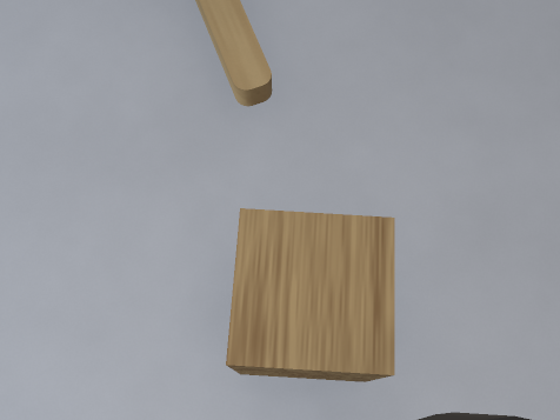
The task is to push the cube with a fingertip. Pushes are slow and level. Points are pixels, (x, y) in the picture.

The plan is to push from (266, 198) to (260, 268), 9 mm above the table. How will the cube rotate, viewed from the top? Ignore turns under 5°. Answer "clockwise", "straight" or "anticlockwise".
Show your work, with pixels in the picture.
In the picture, it goes mostly down.
The center of mass is at (309, 304). Projected to the push's height, it's at (306, 312).
The push's line passes left of the center of mass.
Pushing down, left of the center of mass, turns it counterclockwise.
Answer: anticlockwise
